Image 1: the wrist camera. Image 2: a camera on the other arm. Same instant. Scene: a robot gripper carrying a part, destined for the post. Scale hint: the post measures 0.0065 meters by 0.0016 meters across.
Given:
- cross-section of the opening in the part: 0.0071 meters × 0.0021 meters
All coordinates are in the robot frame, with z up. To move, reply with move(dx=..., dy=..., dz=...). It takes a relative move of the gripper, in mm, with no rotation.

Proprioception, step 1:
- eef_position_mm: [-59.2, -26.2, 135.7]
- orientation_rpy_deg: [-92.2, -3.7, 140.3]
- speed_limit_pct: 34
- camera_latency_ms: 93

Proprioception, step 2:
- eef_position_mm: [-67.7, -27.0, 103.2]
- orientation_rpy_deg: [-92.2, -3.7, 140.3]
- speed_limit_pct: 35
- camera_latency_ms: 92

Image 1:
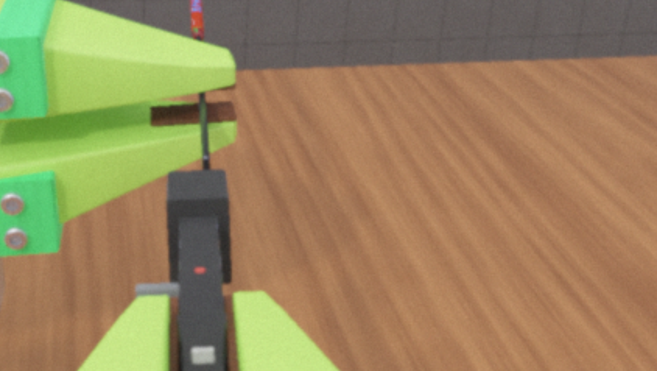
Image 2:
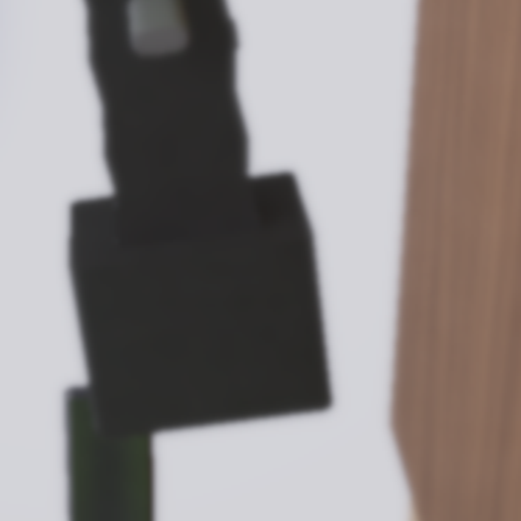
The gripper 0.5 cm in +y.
move(dx=0.0, dy=5.0, dz=0.0)
